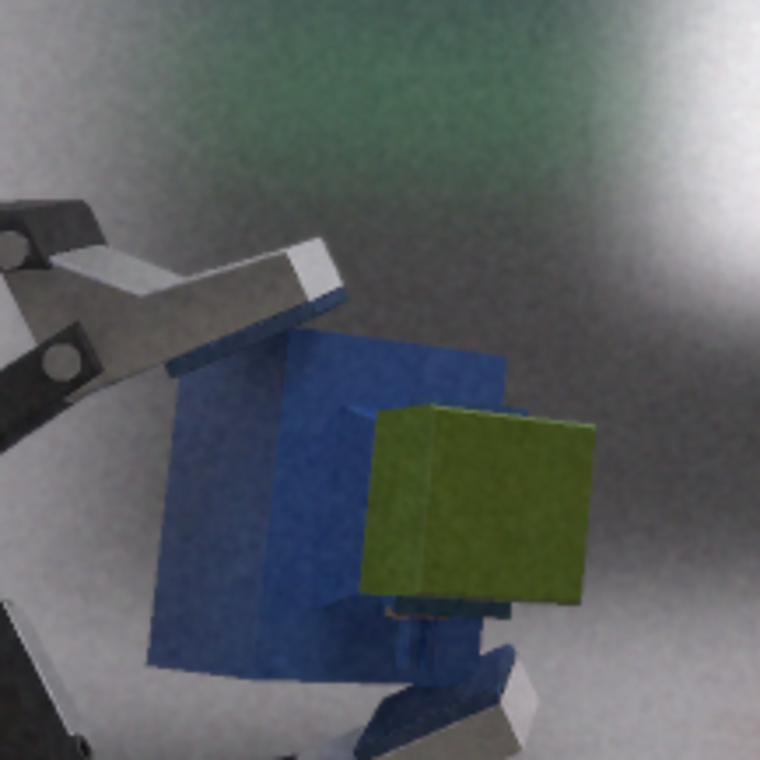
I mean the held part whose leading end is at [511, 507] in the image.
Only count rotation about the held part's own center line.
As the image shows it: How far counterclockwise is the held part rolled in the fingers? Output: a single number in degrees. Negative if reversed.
-31

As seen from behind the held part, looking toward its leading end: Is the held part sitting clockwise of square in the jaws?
no

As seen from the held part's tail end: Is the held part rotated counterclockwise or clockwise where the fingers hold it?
counterclockwise

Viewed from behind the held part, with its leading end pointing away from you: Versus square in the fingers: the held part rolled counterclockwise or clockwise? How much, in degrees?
counterclockwise, 31°
